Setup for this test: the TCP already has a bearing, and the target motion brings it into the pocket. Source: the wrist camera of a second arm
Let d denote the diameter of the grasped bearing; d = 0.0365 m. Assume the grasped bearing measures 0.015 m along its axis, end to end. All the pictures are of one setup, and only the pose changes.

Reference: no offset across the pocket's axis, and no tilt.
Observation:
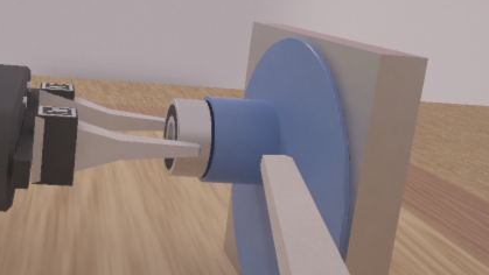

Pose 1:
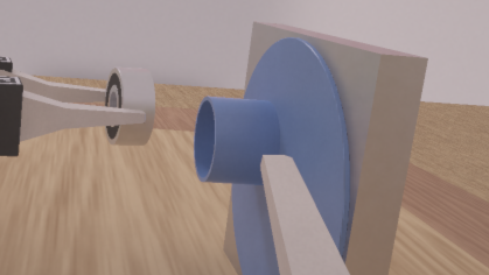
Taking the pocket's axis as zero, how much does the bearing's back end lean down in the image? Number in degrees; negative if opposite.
2

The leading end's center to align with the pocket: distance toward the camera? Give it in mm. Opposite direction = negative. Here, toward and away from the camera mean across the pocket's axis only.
2.1

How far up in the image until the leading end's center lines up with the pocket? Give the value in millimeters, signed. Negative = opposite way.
-13.1

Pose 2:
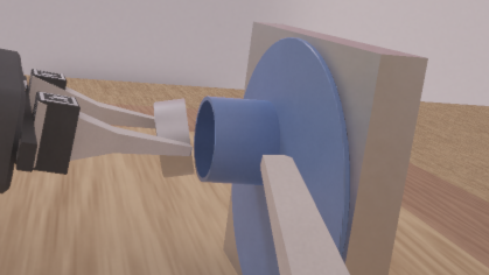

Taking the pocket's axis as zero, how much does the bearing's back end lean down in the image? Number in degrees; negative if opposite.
11

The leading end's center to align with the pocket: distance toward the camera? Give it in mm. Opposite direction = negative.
3.7

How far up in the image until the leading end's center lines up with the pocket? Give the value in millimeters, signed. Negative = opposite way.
-0.9

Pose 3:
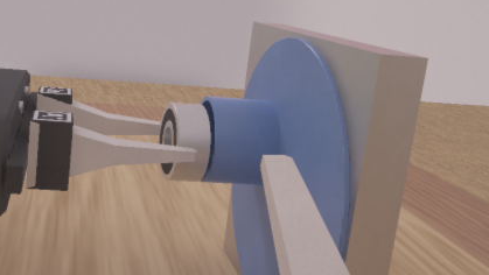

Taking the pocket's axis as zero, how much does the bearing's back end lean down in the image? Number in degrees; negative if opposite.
1

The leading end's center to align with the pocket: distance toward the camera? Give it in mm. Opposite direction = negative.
0.4

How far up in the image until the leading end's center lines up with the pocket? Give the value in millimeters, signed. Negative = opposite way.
2.1
